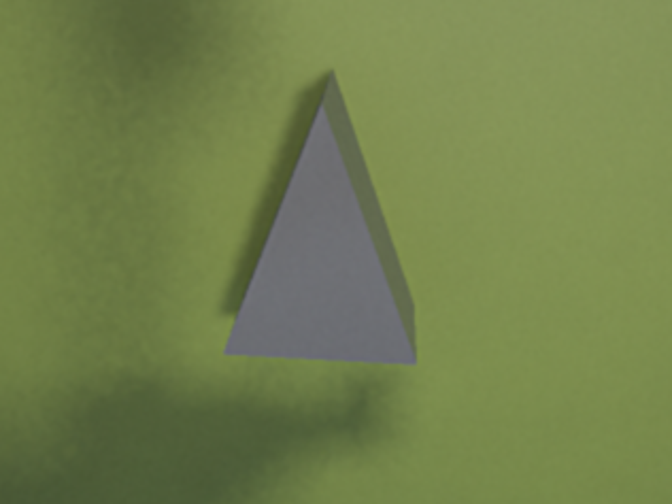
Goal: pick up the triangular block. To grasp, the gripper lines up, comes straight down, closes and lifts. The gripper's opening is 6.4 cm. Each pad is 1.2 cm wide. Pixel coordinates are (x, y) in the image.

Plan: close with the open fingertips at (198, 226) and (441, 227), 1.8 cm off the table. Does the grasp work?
Yes.
